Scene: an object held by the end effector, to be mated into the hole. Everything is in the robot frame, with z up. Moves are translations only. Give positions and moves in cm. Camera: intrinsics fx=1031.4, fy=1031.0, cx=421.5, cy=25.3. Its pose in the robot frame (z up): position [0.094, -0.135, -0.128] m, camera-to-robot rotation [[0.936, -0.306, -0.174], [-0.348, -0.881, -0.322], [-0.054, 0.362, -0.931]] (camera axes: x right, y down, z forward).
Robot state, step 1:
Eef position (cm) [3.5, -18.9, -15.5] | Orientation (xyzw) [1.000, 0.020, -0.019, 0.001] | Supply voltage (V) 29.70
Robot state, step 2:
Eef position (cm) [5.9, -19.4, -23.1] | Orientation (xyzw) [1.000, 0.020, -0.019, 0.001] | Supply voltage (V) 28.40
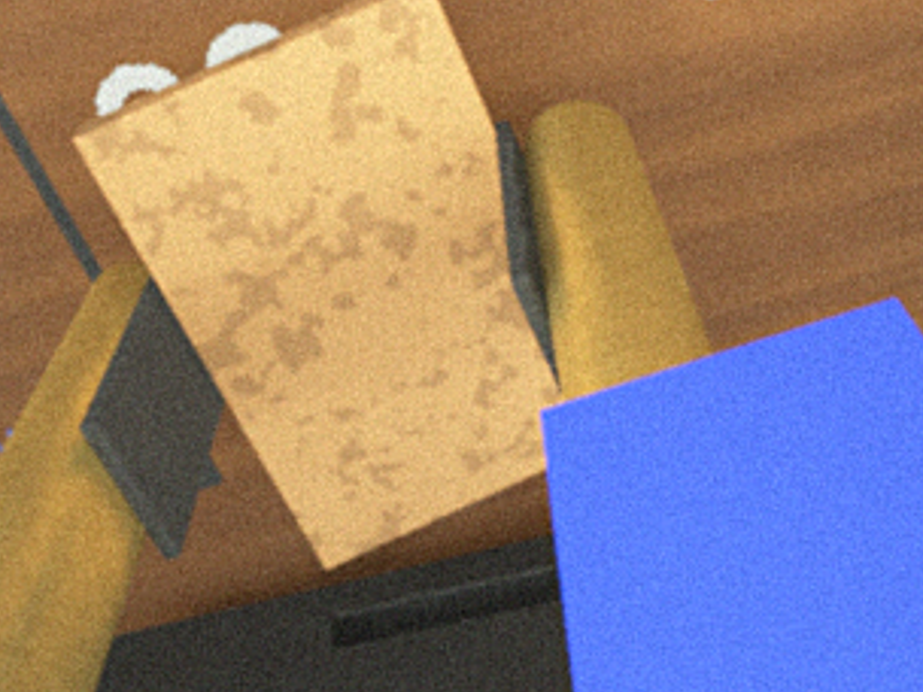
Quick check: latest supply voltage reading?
28.40 V
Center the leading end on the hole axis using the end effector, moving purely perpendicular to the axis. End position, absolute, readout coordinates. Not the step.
[5.3, -19.4, -23.1]
